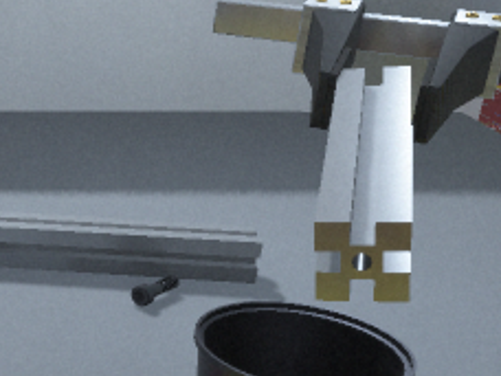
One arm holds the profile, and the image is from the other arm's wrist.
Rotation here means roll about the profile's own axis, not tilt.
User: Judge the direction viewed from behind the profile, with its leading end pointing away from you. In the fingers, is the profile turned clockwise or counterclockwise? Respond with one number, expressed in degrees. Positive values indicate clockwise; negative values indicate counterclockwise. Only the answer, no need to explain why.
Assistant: 10
